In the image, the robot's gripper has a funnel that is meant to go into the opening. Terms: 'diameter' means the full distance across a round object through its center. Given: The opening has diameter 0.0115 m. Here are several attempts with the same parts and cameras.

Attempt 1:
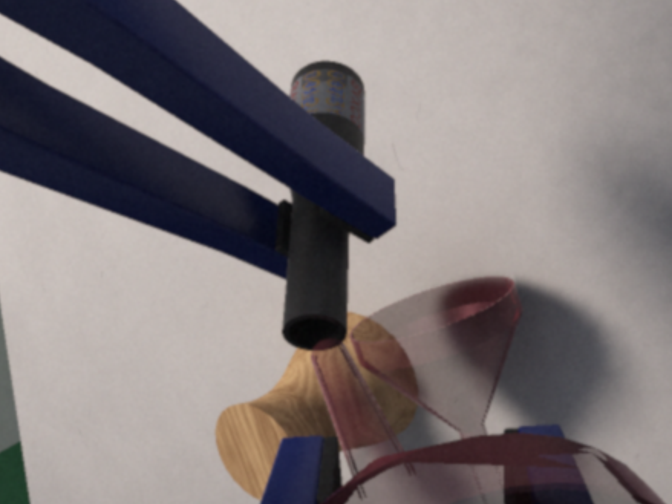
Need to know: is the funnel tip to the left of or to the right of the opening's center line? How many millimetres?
right, 3.5 mm
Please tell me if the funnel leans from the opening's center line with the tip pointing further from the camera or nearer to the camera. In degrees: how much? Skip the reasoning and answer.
further, 31 deg
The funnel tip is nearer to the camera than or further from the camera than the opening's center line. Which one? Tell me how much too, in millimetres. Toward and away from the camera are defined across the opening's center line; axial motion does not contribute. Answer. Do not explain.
further, 3.4 mm
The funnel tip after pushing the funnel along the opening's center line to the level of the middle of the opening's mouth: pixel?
(329, 342)
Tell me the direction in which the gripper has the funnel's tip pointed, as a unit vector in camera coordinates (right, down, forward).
[-0.30, -0.29, 0.91]

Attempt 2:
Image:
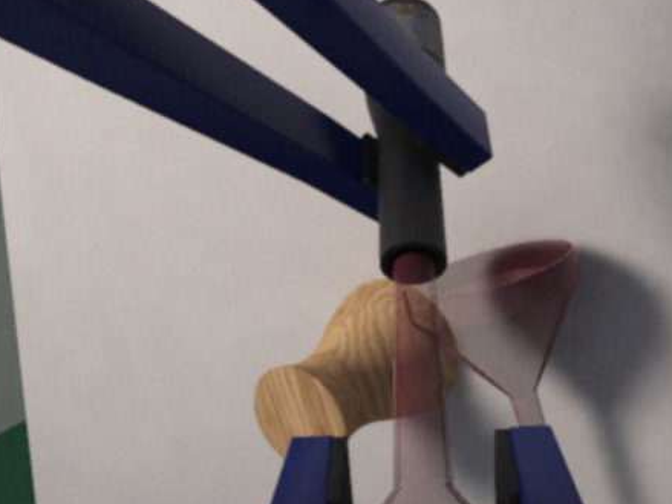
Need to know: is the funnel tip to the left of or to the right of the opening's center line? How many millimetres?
0.0 mm
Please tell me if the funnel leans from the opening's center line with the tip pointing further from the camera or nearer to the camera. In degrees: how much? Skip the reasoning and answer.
0 deg
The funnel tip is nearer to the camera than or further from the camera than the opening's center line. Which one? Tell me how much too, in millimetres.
0.0 mm
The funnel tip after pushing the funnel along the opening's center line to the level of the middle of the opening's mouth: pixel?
(413, 264)
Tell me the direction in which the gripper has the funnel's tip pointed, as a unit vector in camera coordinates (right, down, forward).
[-0.04, -0.74, 0.67]

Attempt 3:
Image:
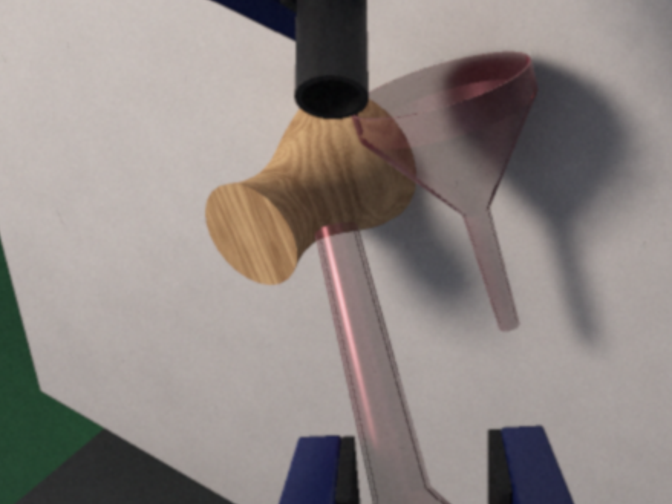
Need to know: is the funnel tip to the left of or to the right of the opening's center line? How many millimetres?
right, 1.0 mm
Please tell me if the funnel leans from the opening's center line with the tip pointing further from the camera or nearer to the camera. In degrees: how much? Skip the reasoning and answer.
nearer, 8 deg
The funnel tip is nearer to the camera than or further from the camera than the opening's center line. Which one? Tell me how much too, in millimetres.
further, 8.0 mm
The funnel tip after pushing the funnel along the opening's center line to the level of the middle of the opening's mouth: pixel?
(336, 122)
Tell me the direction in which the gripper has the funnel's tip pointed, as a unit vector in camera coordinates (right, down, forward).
[-0.26, -0.92, 0.29]

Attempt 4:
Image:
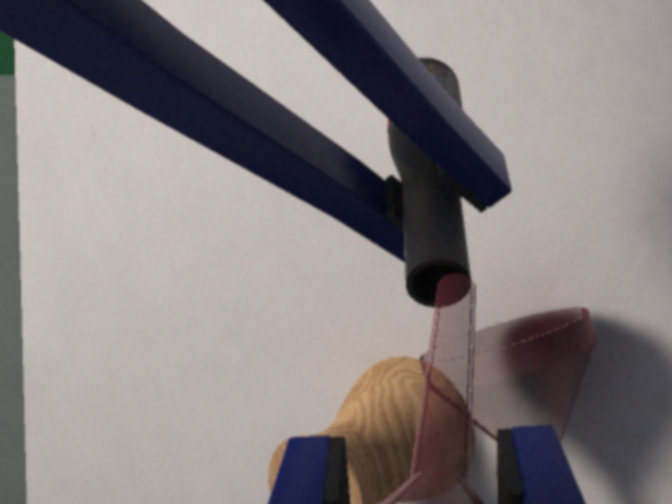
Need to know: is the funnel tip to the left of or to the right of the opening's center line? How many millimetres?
right, 3.9 mm
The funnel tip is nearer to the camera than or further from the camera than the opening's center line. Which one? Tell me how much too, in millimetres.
0.0 mm
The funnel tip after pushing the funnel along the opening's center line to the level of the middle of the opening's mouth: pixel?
(456, 282)
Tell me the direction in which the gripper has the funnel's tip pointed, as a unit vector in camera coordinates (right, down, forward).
[0.09, -0.63, 0.77]

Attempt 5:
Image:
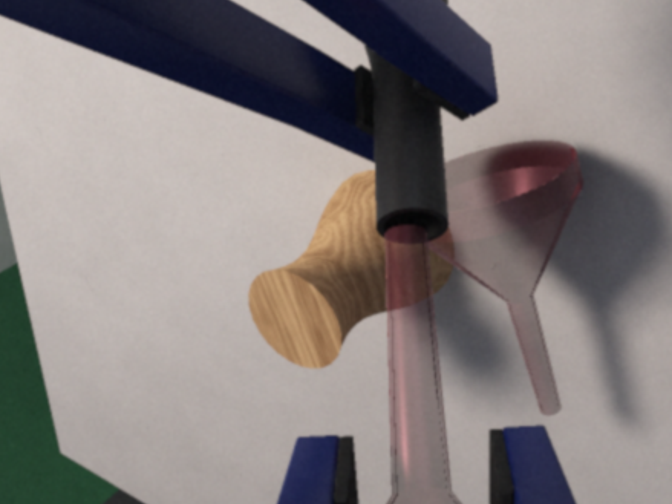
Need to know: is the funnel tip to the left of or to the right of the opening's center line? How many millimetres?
left, 1.3 mm
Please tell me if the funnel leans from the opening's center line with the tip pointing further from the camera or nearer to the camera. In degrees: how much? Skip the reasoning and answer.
nearer, 4 deg
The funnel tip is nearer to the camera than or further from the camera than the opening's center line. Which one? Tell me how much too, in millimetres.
further, 0.5 mm
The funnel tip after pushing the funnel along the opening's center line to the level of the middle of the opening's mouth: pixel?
(405, 228)
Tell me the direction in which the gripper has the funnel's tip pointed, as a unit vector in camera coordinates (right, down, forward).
[-0.06, -0.90, 0.44]

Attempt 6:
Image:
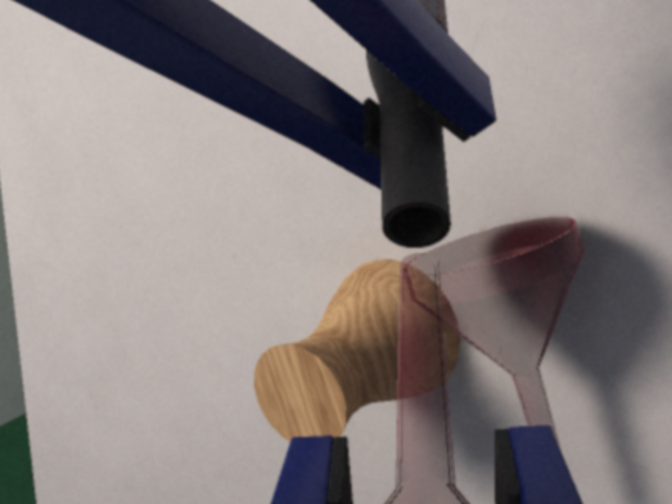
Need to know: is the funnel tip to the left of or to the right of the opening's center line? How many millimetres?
right, 0.2 mm
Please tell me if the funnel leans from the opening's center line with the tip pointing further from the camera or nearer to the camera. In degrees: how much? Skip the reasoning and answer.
0 deg
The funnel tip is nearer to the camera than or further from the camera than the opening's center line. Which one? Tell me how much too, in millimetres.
further, 7.2 mm
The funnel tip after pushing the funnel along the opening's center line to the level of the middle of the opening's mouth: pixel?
(418, 248)
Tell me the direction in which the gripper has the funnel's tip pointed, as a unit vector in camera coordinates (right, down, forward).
[-0.02, -0.75, 0.66]

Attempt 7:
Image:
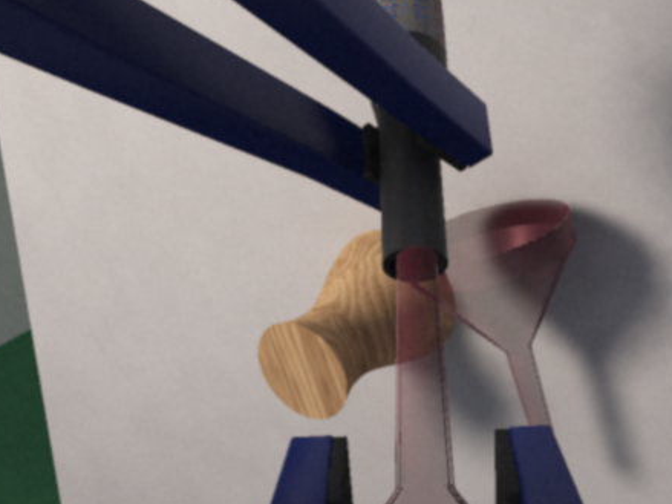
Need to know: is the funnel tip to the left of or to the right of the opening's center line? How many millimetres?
right, 0.4 mm
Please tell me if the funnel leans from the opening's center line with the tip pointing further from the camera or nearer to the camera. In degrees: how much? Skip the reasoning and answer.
further, 3 deg
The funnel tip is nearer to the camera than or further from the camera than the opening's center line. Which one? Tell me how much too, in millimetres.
nearer, 7.5 mm
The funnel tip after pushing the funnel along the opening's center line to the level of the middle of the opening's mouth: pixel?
(416, 246)
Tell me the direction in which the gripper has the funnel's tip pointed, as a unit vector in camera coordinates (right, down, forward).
[-0.03, -0.78, 0.62]

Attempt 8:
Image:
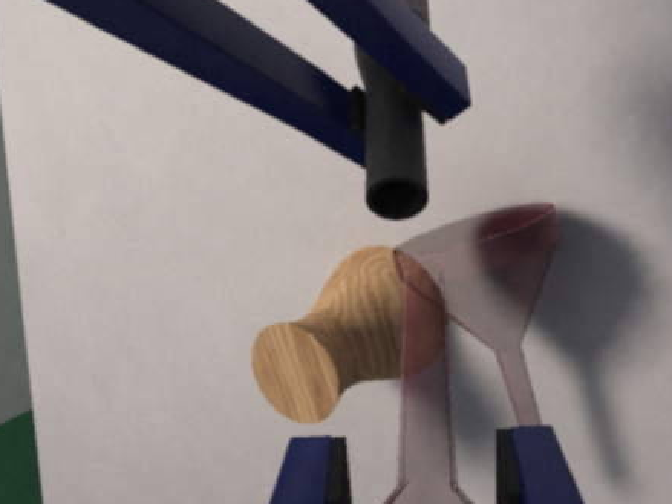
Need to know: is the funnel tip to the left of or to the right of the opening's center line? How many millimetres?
right, 5.3 mm
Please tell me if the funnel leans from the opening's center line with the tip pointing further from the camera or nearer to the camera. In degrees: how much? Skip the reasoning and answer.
further, 3 deg
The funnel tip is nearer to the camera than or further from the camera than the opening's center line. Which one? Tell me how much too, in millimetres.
further, 1.0 mm
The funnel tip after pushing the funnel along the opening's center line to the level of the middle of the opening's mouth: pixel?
(420, 201)
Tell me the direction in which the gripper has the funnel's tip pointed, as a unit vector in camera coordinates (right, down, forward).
[-0.01, -0.71, 0.71]
